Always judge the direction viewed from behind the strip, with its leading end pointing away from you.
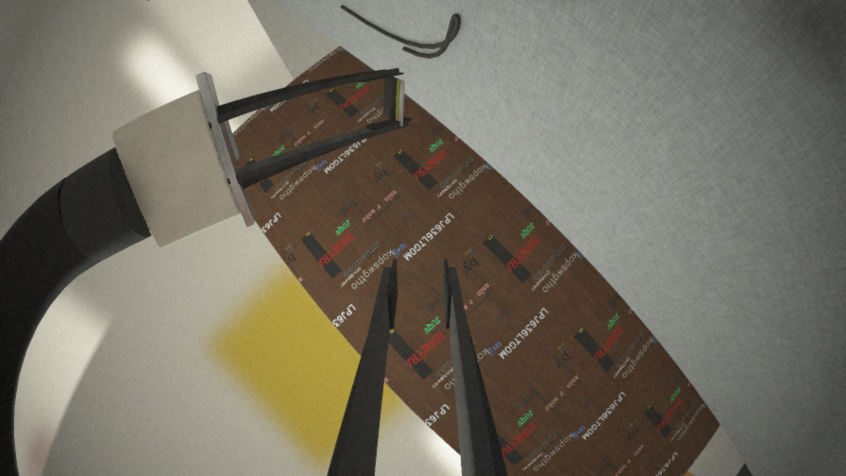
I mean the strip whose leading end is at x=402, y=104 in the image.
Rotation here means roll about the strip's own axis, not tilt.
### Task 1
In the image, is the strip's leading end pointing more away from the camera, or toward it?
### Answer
Toward
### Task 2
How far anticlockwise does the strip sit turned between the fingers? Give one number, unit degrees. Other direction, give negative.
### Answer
9
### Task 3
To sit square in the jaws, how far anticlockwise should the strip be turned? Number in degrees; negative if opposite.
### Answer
-9
